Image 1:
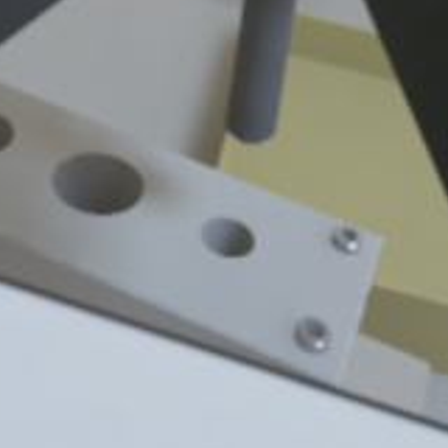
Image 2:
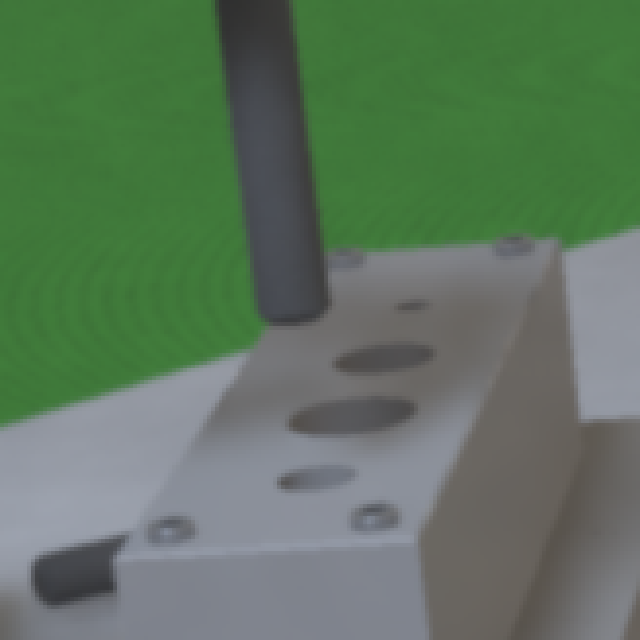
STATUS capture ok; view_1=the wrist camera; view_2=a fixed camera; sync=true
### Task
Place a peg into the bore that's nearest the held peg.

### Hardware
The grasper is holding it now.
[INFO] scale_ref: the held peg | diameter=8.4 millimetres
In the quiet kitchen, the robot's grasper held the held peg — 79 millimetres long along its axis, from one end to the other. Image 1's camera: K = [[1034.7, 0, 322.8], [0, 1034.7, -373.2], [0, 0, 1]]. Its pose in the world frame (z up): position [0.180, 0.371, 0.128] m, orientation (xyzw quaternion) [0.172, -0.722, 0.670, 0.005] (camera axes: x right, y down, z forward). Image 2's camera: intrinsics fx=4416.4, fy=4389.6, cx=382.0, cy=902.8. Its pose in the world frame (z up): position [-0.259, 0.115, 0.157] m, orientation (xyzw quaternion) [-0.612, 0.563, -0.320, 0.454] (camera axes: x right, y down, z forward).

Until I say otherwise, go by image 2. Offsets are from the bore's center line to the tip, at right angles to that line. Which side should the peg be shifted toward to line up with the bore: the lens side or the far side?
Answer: the lens side

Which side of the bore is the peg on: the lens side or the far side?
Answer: the far side

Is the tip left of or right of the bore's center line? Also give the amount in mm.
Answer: 0.0 mm

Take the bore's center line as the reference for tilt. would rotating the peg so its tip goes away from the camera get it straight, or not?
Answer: yes

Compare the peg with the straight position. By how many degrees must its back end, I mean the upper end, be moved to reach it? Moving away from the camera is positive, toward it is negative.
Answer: -5°
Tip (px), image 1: (249, 133)
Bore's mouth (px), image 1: (227, 237)
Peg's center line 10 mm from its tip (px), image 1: (258, 75)
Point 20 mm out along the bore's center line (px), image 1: (256, 124)
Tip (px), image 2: (295, 321)
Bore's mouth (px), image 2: (316, 478)
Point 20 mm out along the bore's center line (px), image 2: (294, 307)
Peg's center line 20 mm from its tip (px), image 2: (271, 142)
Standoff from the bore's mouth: 18.2 mm
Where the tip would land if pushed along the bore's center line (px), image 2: (316, 476)
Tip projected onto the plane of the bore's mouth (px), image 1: (223, 236)
